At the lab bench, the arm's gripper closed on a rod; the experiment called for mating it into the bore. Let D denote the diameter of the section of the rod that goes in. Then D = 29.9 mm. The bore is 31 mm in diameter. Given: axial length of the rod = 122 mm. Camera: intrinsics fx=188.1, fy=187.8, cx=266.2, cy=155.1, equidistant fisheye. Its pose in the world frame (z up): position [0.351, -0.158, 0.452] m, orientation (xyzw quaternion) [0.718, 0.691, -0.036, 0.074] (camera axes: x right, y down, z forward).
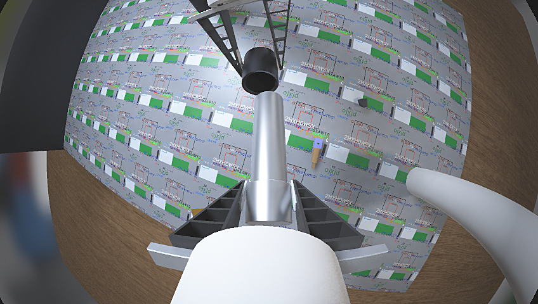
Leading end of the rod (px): [268, 101]
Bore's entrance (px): [260, 83]
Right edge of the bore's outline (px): [275, 83]
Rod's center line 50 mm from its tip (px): [268, 141]
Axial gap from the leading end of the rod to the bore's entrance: 10.6 mm
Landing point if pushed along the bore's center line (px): [268, 93]
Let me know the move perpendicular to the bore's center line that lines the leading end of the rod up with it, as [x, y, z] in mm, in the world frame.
[-6.8, -6.1, 15.6]
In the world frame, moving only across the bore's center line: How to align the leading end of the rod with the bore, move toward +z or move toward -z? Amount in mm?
+z, 15.6 mm
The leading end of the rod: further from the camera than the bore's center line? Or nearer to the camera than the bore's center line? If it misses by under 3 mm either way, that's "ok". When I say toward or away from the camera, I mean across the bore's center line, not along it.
Further
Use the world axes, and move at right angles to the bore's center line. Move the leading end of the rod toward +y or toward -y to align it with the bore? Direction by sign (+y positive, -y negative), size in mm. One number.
-6.1
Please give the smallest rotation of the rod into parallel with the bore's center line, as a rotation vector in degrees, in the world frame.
[0, 6, 0]
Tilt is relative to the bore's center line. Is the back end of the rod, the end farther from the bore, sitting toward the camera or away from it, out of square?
Toward the camera
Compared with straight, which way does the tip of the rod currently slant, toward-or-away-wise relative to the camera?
Away from the camera
